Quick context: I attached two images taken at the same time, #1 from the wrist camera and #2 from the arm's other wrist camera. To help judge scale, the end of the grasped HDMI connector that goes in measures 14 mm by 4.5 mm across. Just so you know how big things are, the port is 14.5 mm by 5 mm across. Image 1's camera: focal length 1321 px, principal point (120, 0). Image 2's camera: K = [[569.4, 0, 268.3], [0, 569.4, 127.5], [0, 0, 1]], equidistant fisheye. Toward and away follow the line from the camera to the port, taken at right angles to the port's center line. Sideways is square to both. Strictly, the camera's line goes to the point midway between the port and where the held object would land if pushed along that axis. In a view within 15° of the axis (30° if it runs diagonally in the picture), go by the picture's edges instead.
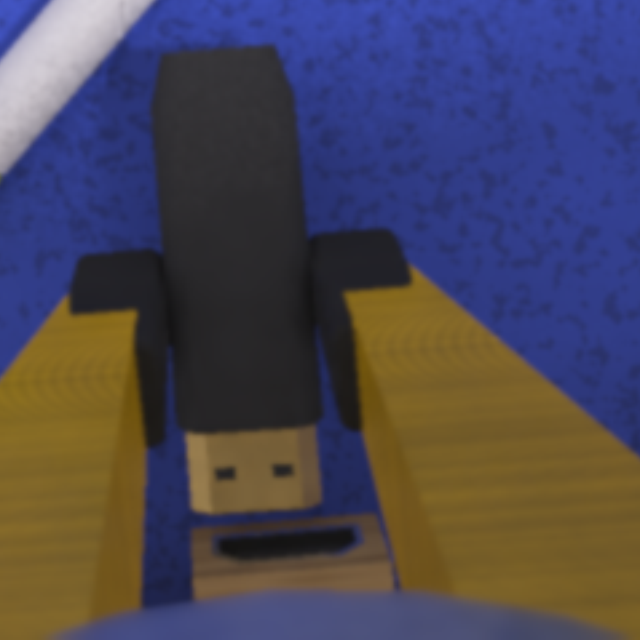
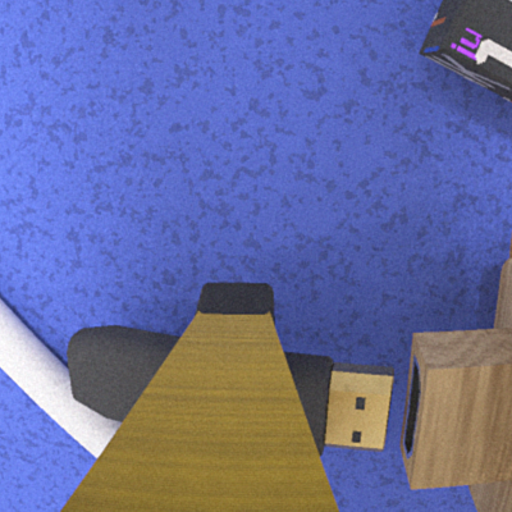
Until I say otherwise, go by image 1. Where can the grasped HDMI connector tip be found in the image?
(257, 506)
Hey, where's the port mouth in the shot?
(287, 544)
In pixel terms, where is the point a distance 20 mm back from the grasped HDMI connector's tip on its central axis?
(241, 320)
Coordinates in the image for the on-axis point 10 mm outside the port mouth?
(278, 454)
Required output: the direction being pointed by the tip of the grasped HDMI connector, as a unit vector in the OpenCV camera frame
[0.08, 0.99, -0.09]
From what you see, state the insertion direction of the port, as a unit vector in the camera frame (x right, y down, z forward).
[0.11, 0.99, 0.08]
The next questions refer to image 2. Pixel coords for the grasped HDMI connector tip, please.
(388, 414)
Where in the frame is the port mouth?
(412, 412)
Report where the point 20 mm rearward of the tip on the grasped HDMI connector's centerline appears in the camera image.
(255, 399)
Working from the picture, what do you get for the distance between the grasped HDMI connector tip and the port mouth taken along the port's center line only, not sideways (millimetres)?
2.6
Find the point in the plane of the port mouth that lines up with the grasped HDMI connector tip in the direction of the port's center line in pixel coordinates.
(406, 413)
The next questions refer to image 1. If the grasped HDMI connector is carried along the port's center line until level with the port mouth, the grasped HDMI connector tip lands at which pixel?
(259, 529)
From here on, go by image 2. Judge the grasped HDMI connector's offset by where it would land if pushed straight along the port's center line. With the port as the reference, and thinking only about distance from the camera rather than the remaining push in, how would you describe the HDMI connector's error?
Further from the camera than the target
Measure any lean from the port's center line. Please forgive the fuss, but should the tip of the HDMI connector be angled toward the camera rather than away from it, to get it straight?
No
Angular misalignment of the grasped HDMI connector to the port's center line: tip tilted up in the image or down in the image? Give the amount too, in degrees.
7 deg down
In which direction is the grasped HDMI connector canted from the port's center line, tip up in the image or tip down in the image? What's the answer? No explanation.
Down
